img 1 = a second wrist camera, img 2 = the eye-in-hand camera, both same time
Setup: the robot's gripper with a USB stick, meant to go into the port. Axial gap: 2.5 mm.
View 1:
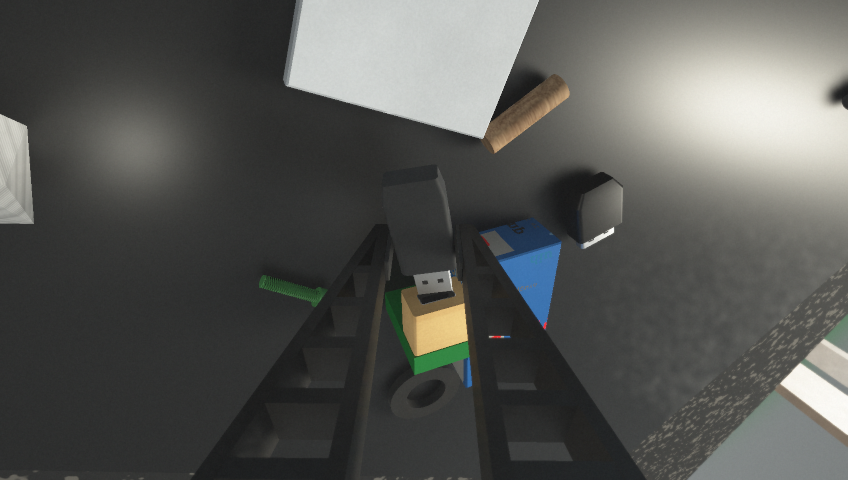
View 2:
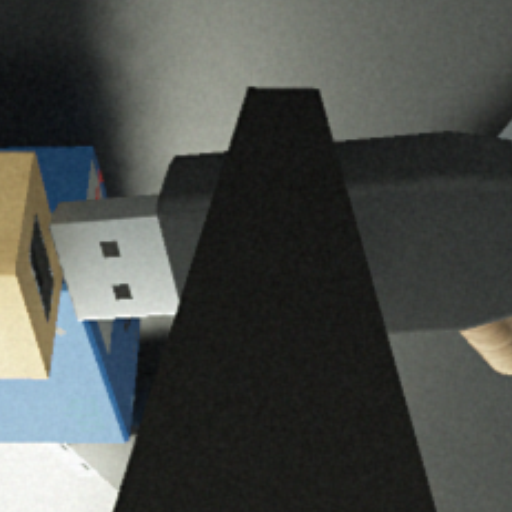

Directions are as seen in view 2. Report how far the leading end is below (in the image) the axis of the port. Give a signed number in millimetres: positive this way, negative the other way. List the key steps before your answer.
Leading end at (67, 262), port at (41, 269)
Gap along the axis ≈ 2.5 mm
Pushed straight in, it lands at (42, 261)
Its miss has a component of 8.2 px toward the top of the picture
Scale that way ≈ 9.75 px/mm
Offset = 8.2 / 9.75 = 0.8 mm
=> -0.8
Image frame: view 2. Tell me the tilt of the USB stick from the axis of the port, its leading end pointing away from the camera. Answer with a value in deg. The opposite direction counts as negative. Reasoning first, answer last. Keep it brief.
If it were straight, the USB stick would be seen about 80° from end-on
It's seen about 71° from end-on
Its back end leans 80 - 71 = 9° nearer to the camera, so its leading end points further from the camera
=> 9
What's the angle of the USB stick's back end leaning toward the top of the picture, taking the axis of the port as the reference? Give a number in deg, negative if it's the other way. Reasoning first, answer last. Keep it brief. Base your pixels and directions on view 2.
Leading end at (67, 262)
30 mm back along its center line: (357, 239)
If it were straight, that would be at (359, 267)
The difference has a component of 27.2 px toward the top of the picture
At about 9.92 px/mm, that's 27.2 / 9.92 = 2.7 mm
Its back end leans asin(2.7 / 30) = 5° that way, so its leading end points toward the bottom of the picture
=> 5
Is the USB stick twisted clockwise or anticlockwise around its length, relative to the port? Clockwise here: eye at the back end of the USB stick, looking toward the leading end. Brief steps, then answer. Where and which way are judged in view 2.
Across its leading end, its midline runs from (52, 213) to (81, 308)
Matched to the port, that would run from (48, 229) to (85, 292)
So it's rolled about 22° clockwise
=> Clockwise
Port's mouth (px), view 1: (436, 295)
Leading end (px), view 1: (435, 288)
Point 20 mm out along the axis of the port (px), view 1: (437, 249)
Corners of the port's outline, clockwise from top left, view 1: (417, 295), (449, 286), (455, 295), (422, 304)
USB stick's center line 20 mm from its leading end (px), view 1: (425, 245)
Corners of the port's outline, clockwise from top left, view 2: (35, 214), (53, 281), (47, 321), (29, 256)
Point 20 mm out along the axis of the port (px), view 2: (237, 273)
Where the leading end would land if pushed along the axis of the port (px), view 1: (435, 293)
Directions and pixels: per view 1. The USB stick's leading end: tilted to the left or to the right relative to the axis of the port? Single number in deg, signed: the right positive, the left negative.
10
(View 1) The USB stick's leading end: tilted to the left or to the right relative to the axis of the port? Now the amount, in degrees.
Right, 10°
